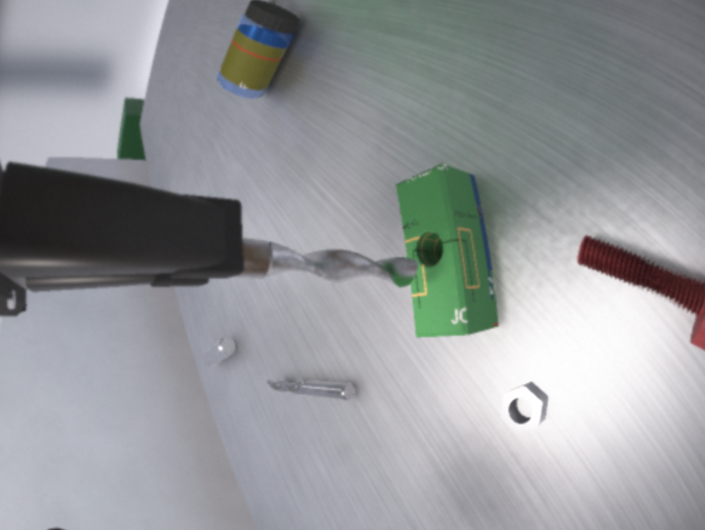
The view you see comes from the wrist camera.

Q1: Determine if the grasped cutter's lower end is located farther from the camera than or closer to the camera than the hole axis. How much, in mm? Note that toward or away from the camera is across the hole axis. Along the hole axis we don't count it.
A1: closer, 0.6 mm
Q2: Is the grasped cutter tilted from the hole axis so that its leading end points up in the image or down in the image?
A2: down
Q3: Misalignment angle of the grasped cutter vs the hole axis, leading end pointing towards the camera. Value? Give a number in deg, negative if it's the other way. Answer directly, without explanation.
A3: +4
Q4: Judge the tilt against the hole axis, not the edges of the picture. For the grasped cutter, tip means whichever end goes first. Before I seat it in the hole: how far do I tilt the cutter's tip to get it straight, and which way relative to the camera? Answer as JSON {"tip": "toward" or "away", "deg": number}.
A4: {"tip": "away", "deg": 4}
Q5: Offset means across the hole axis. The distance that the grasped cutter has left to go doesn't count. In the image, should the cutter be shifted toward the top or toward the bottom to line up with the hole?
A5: Toward the top
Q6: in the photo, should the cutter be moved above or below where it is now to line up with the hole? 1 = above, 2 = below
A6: 1
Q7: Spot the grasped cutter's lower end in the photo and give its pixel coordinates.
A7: (410, 273)
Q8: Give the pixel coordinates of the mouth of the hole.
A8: (428, 248)
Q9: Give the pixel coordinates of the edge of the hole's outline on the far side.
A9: (415, 249)
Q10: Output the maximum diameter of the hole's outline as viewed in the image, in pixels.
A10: 35 px
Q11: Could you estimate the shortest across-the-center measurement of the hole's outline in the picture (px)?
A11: 27 px
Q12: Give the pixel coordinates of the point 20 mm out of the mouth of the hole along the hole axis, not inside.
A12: (391, 246)
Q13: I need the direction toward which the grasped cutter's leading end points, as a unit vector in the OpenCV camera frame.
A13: [0.90, 0.06, 0.44]
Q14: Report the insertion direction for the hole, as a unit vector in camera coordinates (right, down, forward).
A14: [0.86, -0.02, 0.51]
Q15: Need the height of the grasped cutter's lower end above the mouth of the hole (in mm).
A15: 10.6 mm
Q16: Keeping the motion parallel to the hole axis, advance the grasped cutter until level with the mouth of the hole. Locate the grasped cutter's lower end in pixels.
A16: (429, 273)
